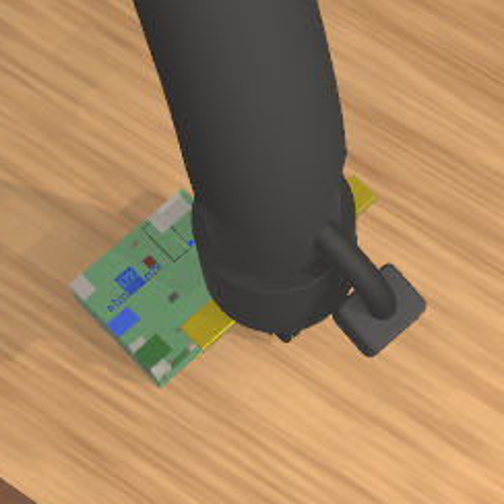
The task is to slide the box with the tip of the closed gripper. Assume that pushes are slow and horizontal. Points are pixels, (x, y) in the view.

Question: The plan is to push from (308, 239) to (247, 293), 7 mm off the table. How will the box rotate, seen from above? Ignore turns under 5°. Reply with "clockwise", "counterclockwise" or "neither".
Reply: clockwise
